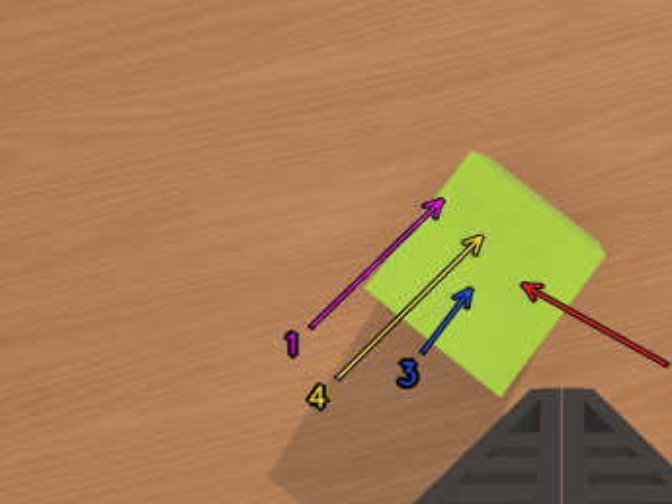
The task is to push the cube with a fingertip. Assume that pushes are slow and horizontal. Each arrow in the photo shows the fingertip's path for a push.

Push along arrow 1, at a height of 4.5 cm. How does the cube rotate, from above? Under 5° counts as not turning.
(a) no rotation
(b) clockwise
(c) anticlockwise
b
